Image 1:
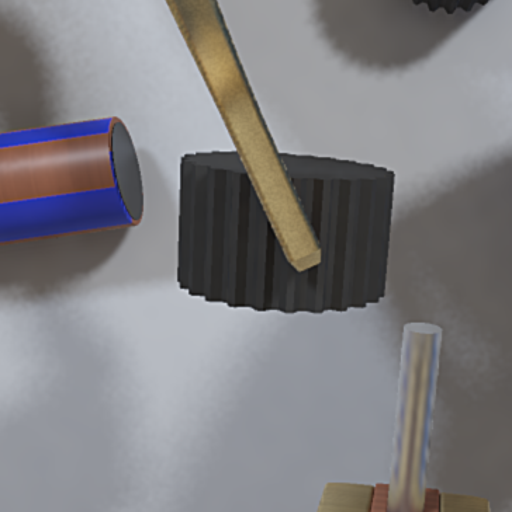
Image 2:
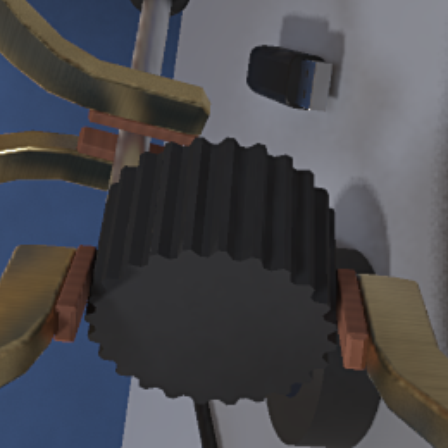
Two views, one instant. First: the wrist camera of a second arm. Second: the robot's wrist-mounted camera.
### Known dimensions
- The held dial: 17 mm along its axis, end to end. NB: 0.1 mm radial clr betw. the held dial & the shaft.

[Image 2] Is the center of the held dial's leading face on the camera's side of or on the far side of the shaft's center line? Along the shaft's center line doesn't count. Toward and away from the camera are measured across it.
camera's side
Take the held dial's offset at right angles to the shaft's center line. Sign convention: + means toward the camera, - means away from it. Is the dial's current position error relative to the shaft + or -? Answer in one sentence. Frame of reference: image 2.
The error is +.
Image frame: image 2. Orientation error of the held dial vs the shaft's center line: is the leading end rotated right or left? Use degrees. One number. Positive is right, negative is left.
0.0
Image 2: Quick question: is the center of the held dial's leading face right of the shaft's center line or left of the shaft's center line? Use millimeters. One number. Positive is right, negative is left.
13
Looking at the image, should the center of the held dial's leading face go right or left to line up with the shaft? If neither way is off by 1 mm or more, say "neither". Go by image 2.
left
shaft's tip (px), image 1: (423, 327)
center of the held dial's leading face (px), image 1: (282, 285)
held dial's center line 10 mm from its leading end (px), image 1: (286, 214)
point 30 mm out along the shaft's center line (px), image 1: (446, 92)
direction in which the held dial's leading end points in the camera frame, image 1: [-0.09, 0.96, 0.26]
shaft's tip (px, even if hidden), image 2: (109, 284)
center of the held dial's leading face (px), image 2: (219, 218)
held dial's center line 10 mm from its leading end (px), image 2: (214, 283)
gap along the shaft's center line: 2 mm
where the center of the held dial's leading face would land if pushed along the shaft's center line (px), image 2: (220, 209)
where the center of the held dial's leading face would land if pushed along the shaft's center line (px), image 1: (281, 296)
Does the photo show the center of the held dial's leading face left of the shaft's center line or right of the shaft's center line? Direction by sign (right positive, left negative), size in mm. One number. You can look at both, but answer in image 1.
-19
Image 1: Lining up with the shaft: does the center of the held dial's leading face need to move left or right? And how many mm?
19 mm right
